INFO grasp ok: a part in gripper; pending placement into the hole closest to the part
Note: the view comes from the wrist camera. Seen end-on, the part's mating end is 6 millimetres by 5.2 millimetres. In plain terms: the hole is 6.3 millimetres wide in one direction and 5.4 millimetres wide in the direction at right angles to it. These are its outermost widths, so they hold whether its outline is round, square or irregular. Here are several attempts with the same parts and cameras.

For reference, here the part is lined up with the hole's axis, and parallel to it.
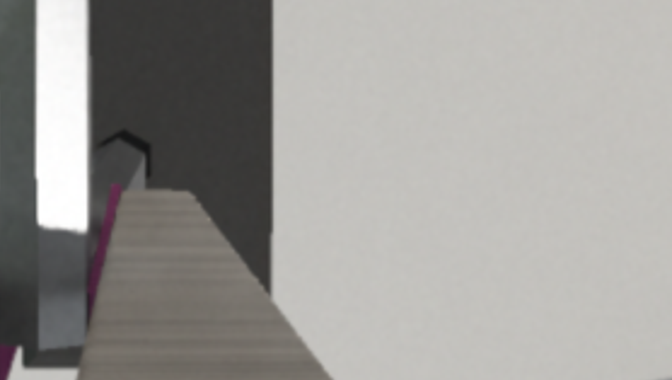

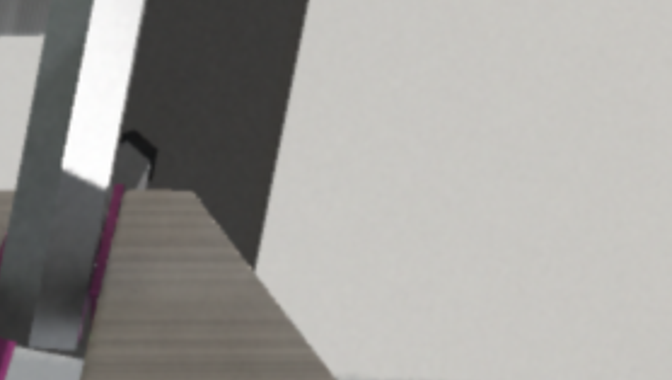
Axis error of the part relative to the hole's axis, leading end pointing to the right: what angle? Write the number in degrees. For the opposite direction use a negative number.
0
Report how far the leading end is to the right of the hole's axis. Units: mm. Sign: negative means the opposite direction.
0.0
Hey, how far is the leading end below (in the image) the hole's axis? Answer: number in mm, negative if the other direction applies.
0.0
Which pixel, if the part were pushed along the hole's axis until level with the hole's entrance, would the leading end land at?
(128, 159)
